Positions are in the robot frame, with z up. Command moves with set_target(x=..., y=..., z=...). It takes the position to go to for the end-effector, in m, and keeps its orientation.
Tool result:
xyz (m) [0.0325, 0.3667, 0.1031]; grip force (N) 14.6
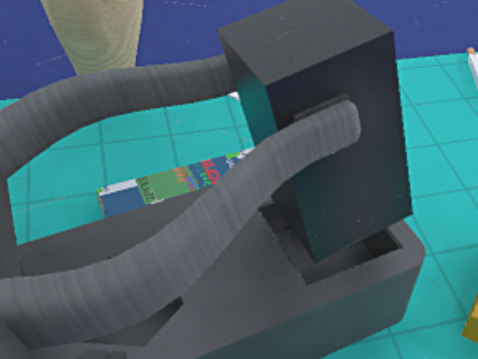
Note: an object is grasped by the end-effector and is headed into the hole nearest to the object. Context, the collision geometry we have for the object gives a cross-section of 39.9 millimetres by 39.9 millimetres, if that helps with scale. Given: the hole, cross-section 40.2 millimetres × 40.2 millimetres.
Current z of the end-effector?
0.1031
